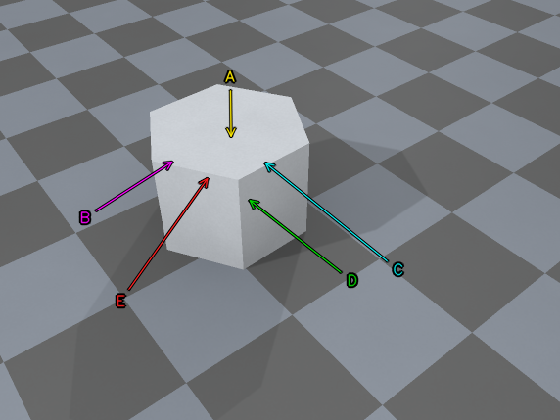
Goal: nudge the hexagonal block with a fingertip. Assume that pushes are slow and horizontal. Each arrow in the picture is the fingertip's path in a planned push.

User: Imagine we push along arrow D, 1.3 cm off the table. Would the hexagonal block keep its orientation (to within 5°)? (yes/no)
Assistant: yes
